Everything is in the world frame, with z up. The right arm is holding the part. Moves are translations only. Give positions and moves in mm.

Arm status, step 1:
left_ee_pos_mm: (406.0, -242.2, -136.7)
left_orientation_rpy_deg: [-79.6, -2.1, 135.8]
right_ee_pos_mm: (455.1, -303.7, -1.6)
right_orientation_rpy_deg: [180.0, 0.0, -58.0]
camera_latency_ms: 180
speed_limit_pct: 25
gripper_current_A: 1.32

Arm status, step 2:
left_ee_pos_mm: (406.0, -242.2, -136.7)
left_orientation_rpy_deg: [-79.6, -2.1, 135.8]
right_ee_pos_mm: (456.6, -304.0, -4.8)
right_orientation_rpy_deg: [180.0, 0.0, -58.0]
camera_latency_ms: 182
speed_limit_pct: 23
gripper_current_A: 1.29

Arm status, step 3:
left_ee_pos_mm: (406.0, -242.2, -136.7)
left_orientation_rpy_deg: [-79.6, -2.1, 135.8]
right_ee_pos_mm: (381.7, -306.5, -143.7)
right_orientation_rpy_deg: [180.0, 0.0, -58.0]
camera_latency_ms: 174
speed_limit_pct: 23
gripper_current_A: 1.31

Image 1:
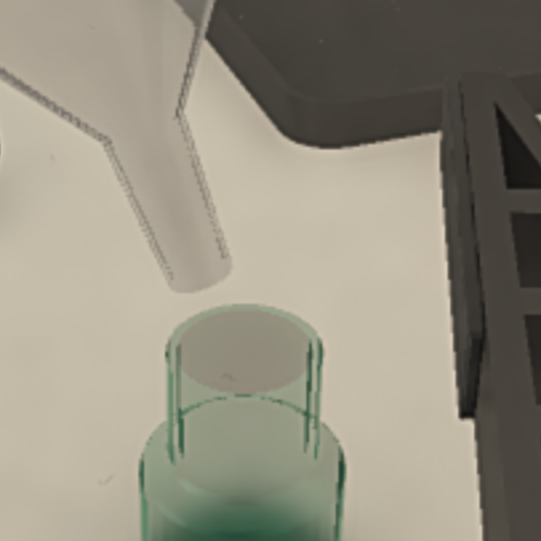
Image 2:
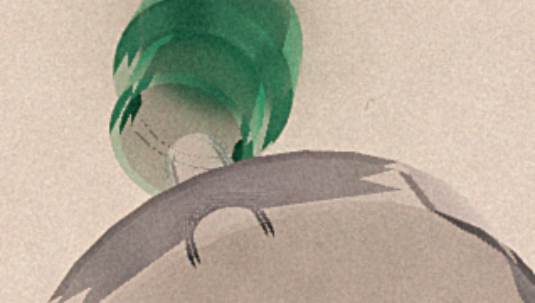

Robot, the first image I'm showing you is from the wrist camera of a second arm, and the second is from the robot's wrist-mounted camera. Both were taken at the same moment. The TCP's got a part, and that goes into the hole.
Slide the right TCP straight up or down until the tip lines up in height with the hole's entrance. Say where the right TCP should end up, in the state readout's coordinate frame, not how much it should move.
(381.7, -306.5, -158.5)

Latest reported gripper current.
1.31 A
